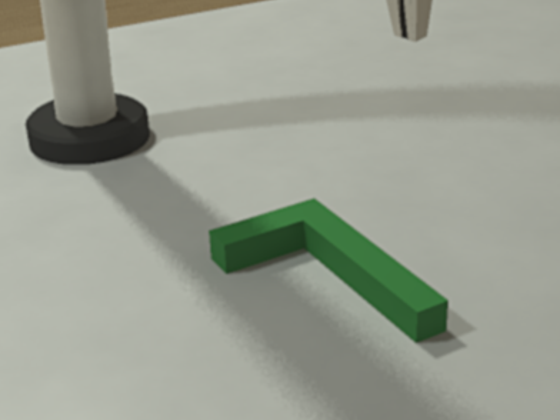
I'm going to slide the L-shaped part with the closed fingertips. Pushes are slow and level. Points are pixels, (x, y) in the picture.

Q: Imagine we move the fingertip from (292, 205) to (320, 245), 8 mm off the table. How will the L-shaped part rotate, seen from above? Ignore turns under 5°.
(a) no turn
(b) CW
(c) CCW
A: a
